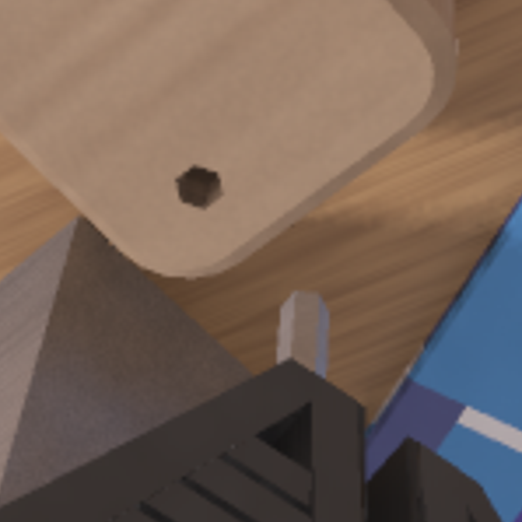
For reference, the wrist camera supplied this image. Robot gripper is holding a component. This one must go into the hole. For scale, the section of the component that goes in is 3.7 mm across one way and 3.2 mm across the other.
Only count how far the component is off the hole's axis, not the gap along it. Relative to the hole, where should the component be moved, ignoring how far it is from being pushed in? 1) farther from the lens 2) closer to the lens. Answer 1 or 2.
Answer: 2

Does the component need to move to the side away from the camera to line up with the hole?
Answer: No

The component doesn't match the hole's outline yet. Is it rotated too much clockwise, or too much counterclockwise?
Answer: It's rotated too much counterclockwise.

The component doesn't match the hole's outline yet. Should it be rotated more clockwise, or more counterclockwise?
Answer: It should be rotated more clockwise.

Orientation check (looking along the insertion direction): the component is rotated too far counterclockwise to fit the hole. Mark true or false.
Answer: True

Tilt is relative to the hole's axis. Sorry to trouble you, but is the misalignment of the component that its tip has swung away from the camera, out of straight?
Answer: Yes

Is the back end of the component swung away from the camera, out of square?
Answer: No

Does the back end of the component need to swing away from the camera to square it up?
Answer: Yes

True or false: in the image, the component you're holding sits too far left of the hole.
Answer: False

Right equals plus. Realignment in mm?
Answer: -9.6 mm
